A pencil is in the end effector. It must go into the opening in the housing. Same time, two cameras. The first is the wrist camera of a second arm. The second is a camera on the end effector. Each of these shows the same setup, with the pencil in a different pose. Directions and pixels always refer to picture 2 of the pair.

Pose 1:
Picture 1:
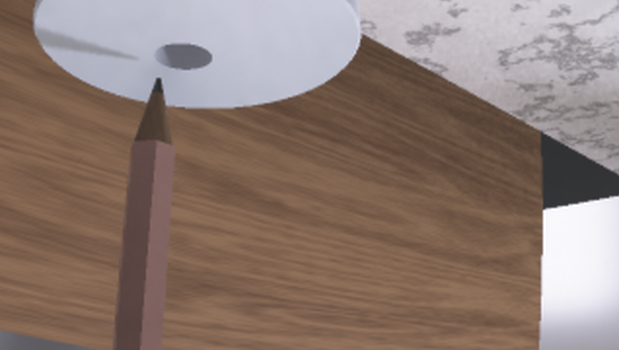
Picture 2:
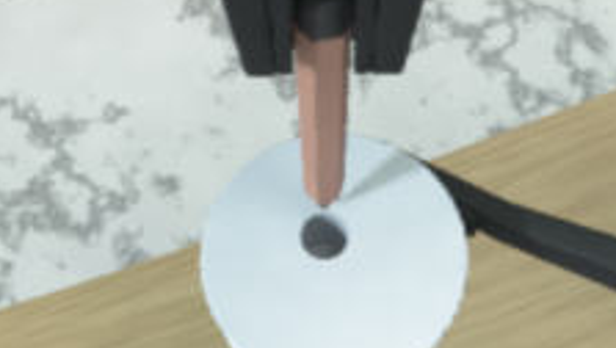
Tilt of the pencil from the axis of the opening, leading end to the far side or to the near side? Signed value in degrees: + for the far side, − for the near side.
0
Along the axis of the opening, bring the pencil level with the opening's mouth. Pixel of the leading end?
(324, 212)
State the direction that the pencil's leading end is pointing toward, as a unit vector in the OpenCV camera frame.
[-0.02, 0.46, 0.89]

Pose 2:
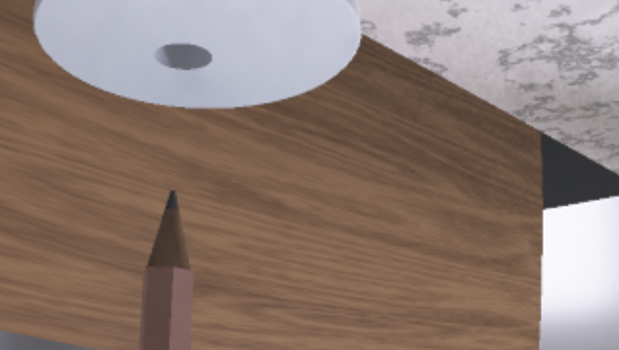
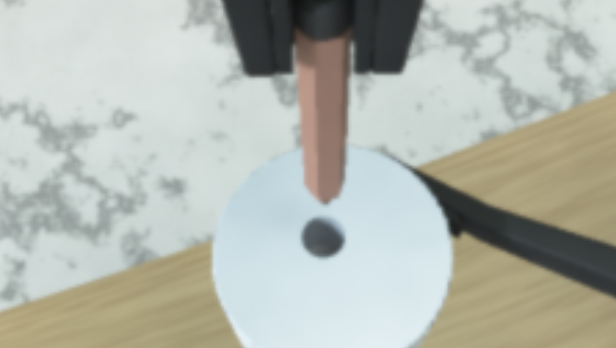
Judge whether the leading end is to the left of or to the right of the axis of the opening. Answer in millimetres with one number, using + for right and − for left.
+1
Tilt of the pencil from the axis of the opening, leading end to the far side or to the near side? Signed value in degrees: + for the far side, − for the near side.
0
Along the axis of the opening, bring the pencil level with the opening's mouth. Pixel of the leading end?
(325, 237)
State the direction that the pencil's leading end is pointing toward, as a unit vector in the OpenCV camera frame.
[-0.01, 0.45, 0.89]

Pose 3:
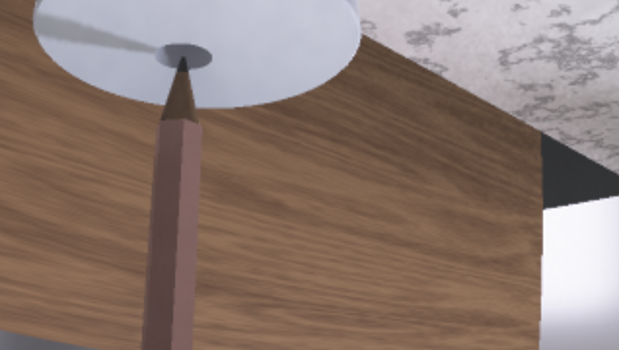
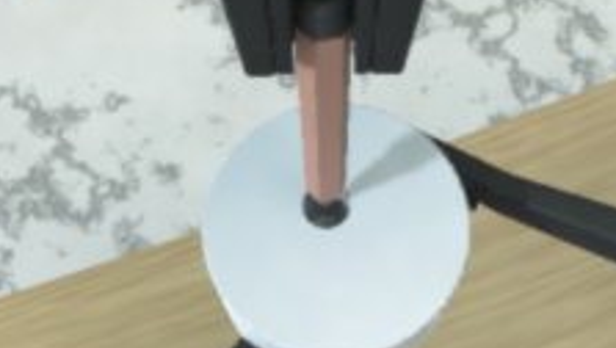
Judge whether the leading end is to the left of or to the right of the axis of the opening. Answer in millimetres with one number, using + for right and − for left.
0
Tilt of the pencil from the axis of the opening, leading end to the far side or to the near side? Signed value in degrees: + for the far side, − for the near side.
0
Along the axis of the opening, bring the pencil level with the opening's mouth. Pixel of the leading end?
(326, 205)
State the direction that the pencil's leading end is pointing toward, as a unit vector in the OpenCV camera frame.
[-0.01, 0.45, 0.89]

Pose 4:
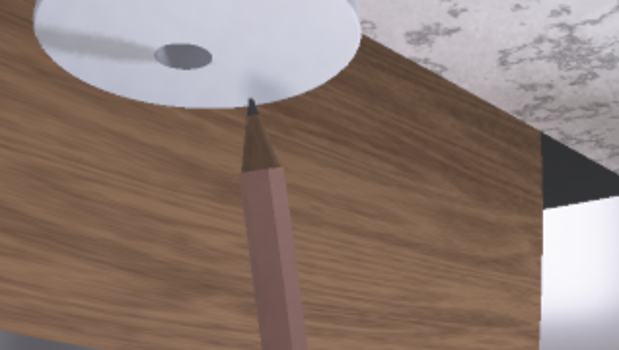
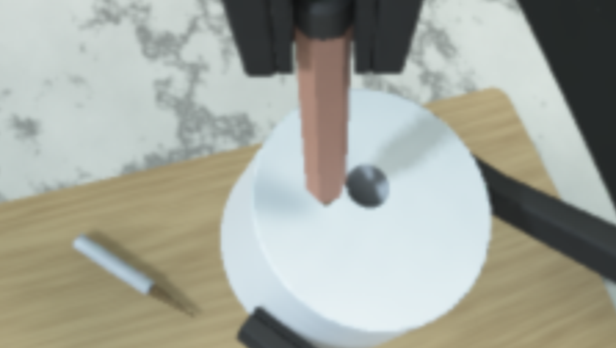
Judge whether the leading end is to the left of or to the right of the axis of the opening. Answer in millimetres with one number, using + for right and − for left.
-11
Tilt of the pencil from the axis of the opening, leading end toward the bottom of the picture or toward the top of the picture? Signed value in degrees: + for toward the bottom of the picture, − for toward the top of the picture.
+1
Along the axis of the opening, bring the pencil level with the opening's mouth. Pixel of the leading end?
(319, 212)
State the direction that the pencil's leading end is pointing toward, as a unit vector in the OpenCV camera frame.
[-0.01, 0.45, 0.89]

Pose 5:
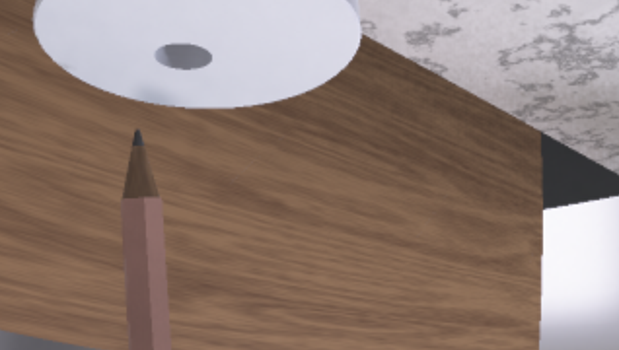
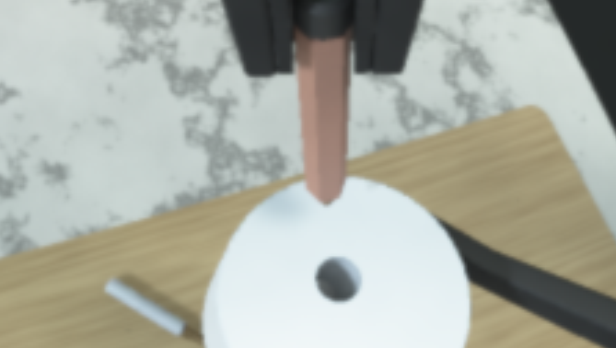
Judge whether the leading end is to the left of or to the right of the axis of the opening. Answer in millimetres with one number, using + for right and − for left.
-5
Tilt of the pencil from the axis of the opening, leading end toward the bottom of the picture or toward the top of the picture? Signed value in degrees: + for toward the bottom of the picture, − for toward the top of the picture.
+1
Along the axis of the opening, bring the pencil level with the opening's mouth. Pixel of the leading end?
(316, 218)
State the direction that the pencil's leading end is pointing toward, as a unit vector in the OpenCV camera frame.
[-0.01, 0.45, 0.89]
